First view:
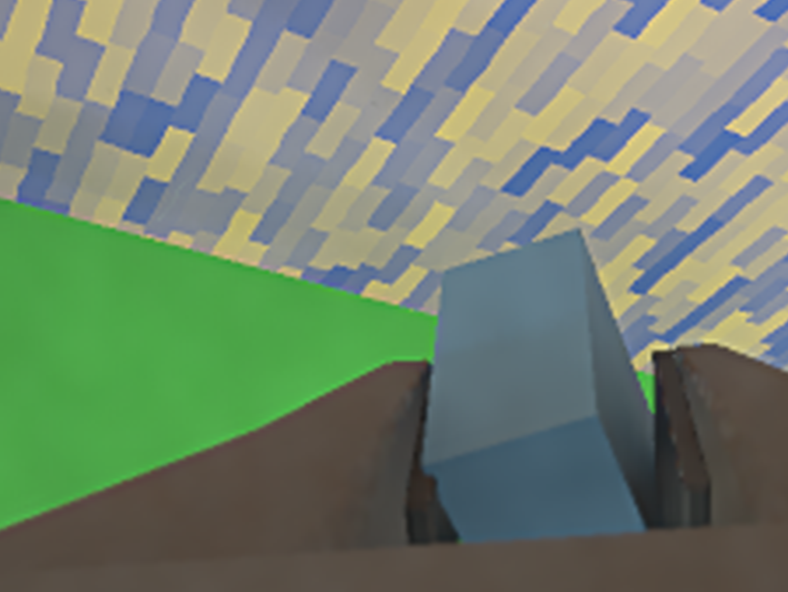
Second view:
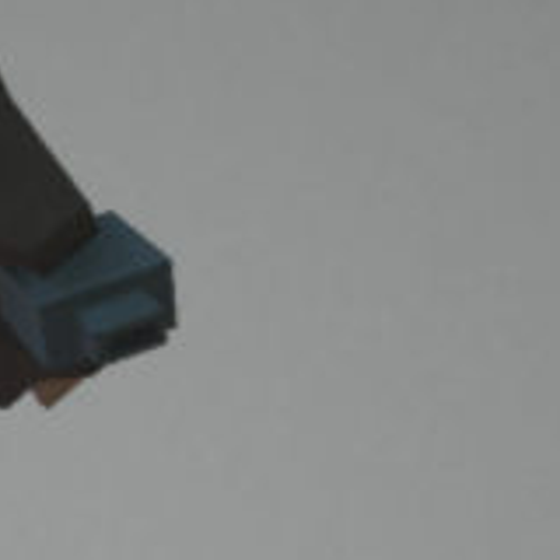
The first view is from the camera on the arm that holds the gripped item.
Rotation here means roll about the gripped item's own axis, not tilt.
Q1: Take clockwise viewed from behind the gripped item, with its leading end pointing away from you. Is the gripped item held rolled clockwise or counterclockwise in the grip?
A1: counterclockwise
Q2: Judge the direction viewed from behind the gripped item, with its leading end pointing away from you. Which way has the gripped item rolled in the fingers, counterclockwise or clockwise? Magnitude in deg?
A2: counterclockwise, 17°
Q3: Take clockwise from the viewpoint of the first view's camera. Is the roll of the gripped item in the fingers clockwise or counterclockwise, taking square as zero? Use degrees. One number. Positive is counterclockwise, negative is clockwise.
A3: 17
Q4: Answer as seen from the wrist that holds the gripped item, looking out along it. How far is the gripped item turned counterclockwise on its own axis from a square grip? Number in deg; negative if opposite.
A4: 17
